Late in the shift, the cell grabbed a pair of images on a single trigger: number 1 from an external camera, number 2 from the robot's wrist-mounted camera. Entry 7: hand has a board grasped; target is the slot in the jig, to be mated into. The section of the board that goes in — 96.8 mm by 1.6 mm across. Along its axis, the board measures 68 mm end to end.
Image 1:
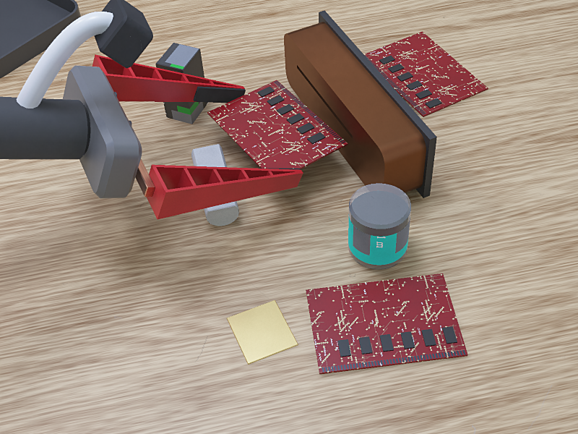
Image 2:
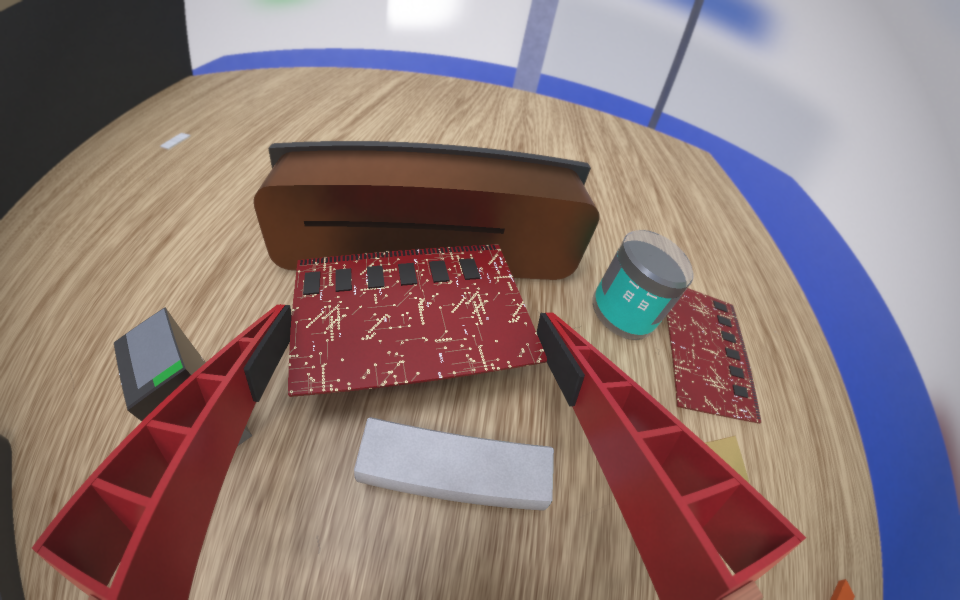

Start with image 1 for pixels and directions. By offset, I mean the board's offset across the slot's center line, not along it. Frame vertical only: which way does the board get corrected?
Toward the top
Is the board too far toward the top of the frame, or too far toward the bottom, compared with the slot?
Too far toward the bottom
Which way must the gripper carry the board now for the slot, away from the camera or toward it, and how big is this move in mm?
Toward the camera, 5.1 mm.
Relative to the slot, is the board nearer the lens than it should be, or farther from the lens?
Farther
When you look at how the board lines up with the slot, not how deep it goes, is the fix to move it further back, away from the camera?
No
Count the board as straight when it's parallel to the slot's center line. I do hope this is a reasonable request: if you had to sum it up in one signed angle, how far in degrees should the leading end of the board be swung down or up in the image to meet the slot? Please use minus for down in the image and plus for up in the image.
-6°
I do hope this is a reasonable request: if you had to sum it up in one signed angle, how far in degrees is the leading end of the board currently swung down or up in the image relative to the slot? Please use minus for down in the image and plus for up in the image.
+6°
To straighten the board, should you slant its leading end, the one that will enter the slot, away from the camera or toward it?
toward
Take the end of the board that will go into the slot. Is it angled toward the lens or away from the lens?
Away from the lens
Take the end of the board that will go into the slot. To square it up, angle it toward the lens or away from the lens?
Toward the lens
